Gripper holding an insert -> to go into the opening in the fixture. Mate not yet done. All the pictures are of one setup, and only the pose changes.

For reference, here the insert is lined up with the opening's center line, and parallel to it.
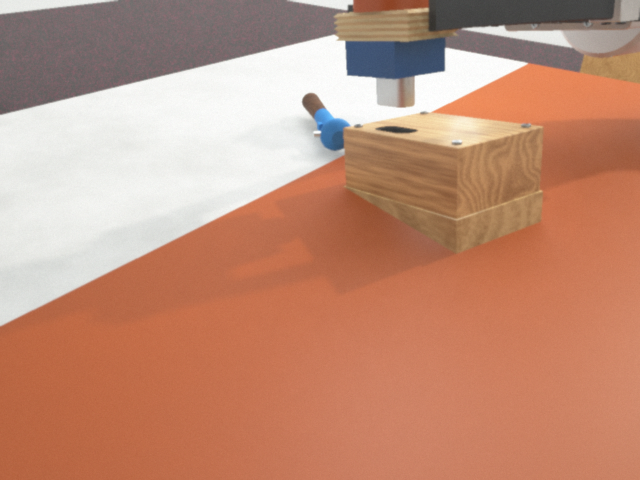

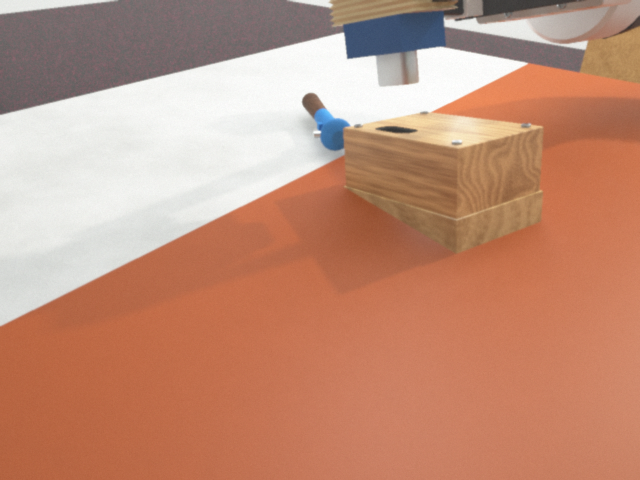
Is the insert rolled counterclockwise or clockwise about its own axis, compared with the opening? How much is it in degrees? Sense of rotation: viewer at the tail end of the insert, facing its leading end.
Counterclockwise, 7°

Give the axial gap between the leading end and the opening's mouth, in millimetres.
20.8 mm

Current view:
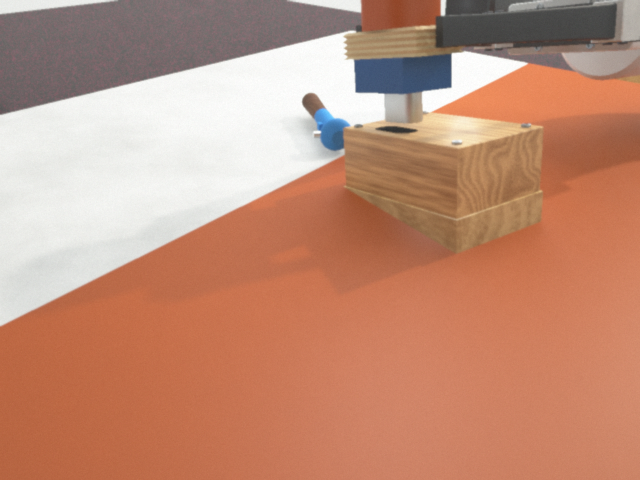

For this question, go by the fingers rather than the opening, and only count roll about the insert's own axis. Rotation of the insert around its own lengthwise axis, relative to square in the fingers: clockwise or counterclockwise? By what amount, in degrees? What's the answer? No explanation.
0°

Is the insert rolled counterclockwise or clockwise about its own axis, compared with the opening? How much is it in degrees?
0°

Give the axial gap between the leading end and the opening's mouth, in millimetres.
3.2 mm

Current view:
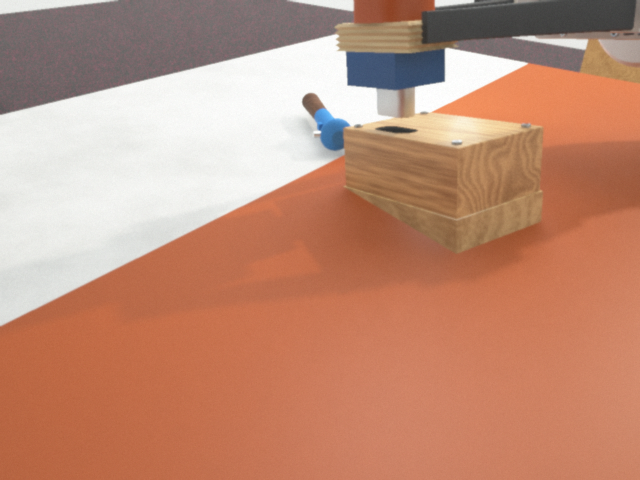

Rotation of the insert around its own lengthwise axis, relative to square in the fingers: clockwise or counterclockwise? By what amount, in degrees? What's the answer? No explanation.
Counterclockwise, 8°

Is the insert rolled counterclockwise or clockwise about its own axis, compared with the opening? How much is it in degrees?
0°

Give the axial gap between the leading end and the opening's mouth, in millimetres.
6.9 mm

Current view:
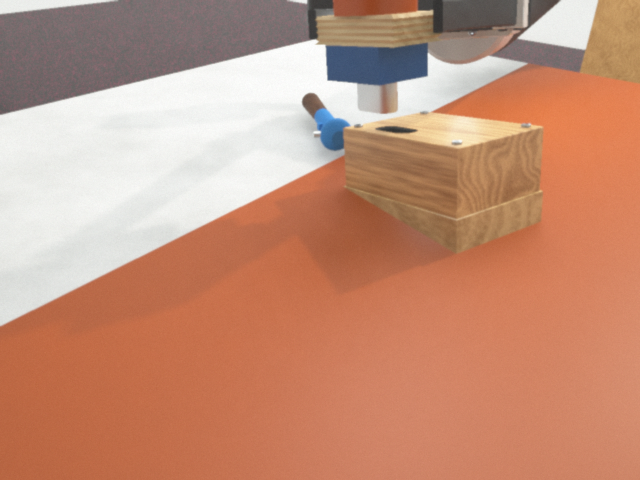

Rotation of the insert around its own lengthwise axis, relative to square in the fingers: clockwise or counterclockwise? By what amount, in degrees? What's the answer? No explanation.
Clockwise, 26°

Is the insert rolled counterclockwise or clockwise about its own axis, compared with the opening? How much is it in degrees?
Counterclockwise, 4°

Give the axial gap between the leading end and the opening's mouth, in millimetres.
10.7 mm

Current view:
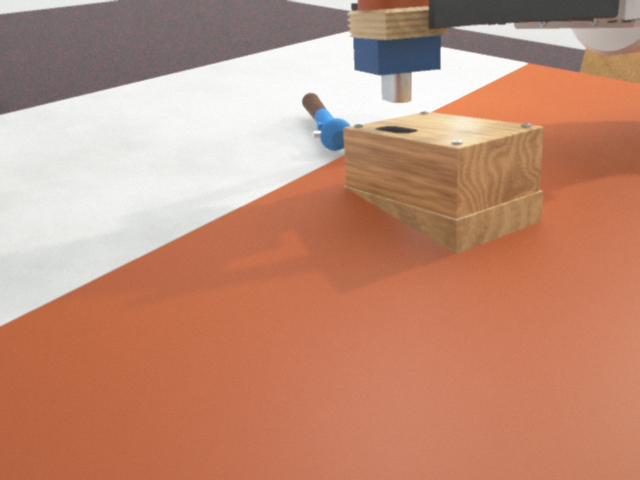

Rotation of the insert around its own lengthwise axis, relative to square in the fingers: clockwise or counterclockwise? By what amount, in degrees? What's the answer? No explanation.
Clockwise, 17°

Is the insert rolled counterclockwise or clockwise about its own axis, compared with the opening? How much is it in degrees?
Clockwise, 20°

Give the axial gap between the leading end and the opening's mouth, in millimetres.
12.2 mm
